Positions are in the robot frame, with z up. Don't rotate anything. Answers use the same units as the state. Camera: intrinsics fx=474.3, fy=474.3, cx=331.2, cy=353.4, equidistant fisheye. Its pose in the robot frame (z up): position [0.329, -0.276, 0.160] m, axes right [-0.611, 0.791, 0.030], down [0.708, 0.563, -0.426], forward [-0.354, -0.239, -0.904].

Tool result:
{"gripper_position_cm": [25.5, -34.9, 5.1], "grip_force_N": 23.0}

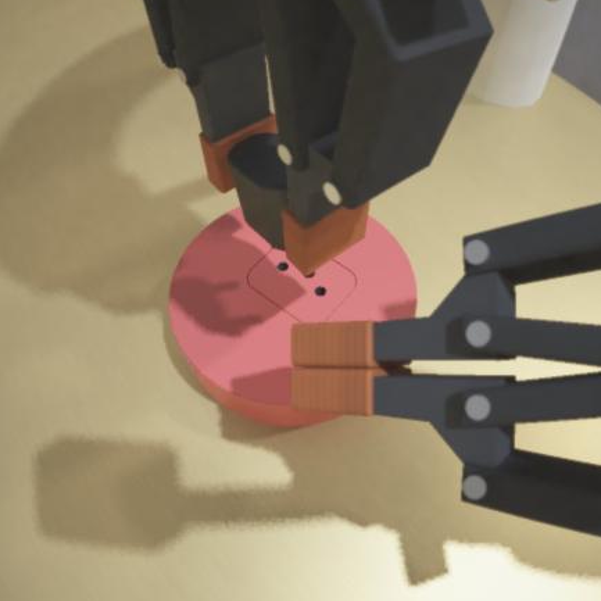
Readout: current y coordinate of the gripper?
-34.9 cm
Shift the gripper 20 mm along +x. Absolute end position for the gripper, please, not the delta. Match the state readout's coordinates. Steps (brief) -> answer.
Now at [25.5, -34.9, 5.1]
Move by [2.0, 0.0, 0.0]
x: 25.5 + 2.0 = 27.5
y: -34.9 + 0.0 = -34.9
z: 5.1 + 0.0 = 5.1
=> [27.5, -34.9, 5.1]
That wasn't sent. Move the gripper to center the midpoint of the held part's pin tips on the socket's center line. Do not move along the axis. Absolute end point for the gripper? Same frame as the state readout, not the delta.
[24.9, -35.1, 5.1]
